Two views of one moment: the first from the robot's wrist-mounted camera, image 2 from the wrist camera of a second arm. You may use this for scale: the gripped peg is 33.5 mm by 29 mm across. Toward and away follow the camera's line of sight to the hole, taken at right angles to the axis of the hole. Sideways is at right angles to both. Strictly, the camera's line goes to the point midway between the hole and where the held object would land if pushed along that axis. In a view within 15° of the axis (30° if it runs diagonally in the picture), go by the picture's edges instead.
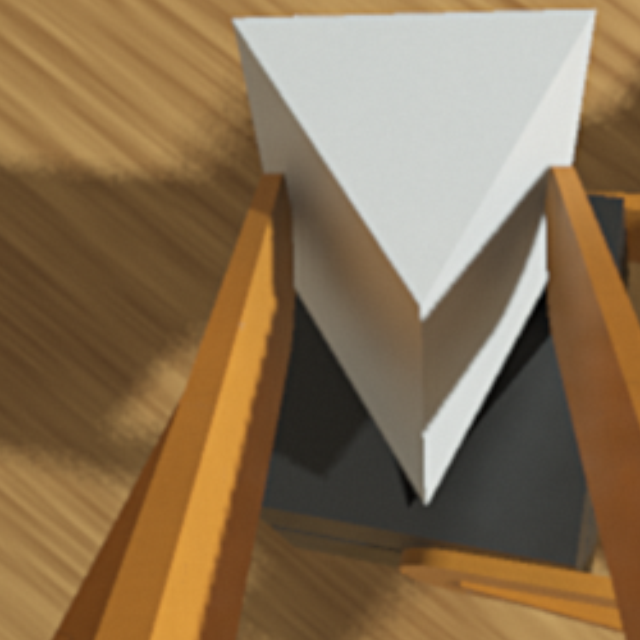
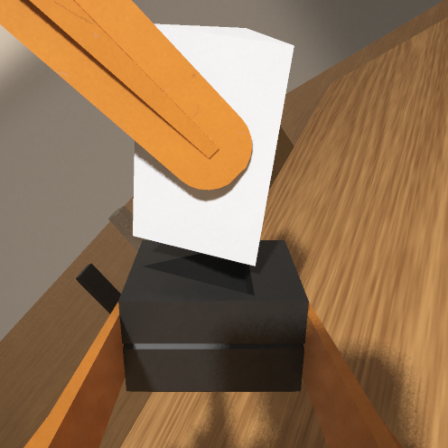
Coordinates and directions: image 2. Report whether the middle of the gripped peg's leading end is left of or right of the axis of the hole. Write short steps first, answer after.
Tip at (203, 234), hole at (213, 266)
Gap along the axis ≈ 9.4 mm
Pushed straight in, it lands at (204, 265)
Its miss has a component of 9.5 px left
Scale that way ≈ 3.53 px/mm
Offset = 9.5 / 3.53 = 2.7 mm
Answer: Left
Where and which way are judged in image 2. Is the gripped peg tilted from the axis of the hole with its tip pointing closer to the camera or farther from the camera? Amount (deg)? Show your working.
If it were straight, the gripped peg would be seen about 69° from end-on
It's seen about 62° from end-on
Its back end leans 69 - 62 = 7° closer to the camera, so its tip points farther from the camera
Answer: Farther, 7°
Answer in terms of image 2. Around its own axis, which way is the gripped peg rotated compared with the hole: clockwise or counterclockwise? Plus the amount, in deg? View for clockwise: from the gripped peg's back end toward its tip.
Counterclockwise, 13°
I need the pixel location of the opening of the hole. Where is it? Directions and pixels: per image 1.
(440, 344)
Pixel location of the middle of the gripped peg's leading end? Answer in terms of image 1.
(421, 339)
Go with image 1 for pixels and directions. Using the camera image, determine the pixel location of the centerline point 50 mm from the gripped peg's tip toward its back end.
(415, 107)
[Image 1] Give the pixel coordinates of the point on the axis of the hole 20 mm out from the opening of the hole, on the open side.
(415, 286)
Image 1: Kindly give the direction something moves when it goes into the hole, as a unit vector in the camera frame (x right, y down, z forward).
[0.17, 0.53, 0.83]
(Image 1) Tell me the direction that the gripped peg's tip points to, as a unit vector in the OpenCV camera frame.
[0.02, 0.60, 0.80]
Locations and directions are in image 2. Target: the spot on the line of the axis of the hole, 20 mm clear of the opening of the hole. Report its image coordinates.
(213, 197)
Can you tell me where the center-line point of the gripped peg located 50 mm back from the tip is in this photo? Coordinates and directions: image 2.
(225, 36)
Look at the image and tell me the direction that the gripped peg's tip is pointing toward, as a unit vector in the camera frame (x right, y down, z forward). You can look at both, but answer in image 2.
[-0.10, 0.86, 0.49]
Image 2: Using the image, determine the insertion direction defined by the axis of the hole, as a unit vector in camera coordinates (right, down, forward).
[0.00, 0.92, 0.38]
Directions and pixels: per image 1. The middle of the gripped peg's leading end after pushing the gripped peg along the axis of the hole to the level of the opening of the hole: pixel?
(433, 364)
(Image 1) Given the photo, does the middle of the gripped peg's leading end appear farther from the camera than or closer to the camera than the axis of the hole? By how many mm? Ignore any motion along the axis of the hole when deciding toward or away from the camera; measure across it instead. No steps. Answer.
Closer, 2.0 mm
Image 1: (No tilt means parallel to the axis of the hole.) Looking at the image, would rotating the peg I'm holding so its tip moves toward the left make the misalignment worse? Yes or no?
Yes
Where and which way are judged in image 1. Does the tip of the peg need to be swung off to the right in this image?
Yes.
